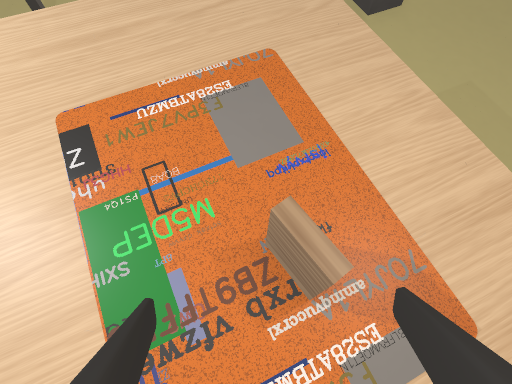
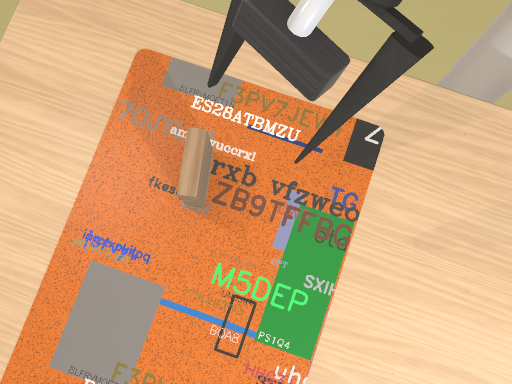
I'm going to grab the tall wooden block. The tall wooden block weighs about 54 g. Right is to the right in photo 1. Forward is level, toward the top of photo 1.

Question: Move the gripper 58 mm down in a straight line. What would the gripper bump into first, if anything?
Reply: Nothing
